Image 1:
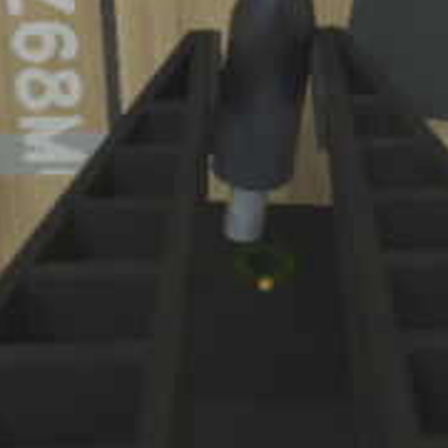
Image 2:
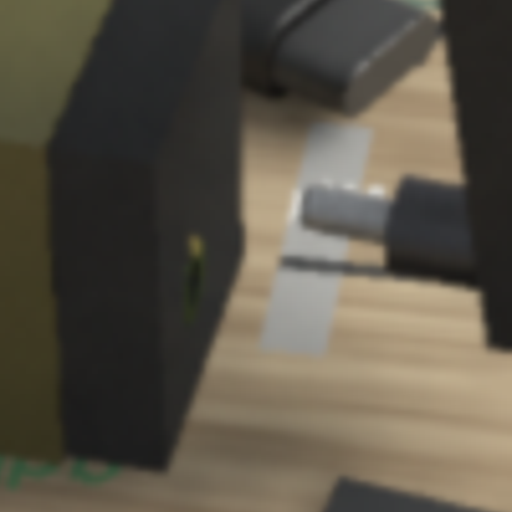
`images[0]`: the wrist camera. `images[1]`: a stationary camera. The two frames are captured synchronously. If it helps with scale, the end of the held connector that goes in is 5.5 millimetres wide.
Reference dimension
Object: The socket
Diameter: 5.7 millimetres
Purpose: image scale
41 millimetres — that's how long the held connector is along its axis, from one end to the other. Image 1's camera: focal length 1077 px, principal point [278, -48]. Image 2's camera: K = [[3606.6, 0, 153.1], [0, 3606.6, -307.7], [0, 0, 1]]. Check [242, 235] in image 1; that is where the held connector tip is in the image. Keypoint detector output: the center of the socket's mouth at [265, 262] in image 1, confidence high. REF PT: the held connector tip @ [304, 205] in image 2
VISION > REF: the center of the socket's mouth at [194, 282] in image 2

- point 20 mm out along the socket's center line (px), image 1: [273, 150]
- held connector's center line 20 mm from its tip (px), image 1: [260, 112]
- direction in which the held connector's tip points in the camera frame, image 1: [-0.13, 0.93, 0.34]
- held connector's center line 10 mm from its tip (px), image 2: [388, 222]
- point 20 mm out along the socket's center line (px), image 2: [364, 309]
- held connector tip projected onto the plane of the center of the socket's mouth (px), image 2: [200, 190]
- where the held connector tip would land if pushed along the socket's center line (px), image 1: [237, 304]
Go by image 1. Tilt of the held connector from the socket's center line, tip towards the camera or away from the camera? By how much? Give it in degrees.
0°
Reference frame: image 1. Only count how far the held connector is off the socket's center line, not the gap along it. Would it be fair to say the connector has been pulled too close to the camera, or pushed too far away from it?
pulled
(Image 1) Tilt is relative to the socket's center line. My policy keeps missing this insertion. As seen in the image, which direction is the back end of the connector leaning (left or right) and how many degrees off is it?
Right, 4 degrees
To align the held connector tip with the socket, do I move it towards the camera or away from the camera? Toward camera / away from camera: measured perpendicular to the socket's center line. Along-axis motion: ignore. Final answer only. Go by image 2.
away
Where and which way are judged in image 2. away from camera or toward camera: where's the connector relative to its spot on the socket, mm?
toward camera, 4 mm
